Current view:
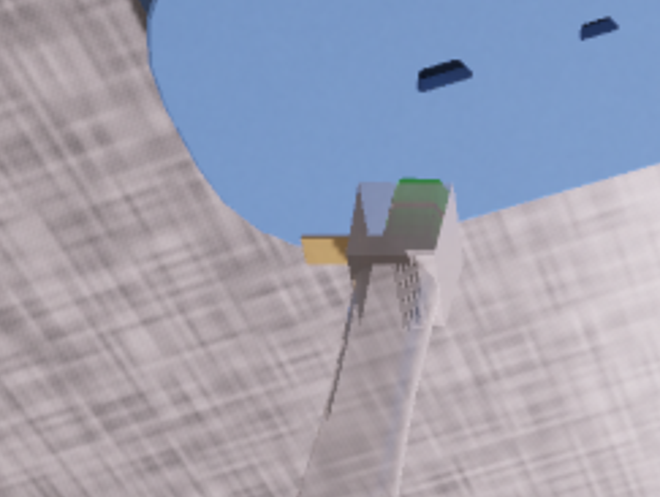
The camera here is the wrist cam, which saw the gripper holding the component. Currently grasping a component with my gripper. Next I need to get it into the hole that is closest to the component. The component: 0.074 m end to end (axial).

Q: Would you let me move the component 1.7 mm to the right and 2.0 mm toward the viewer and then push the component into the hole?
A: No. Swing the component's rear end 6° to the right and 3° toward the viewer, pivoting on its tip. Roll it 14° anticlockwise, as seen from its rear end. Then make that move, and guide it straight in.
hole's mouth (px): (442, 74)
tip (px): (421, 185)
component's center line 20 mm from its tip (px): (390, 319)
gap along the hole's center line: 17.7 mm
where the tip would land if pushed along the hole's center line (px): (423, 93)
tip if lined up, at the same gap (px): (441, 165)
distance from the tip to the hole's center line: 2.6 mm
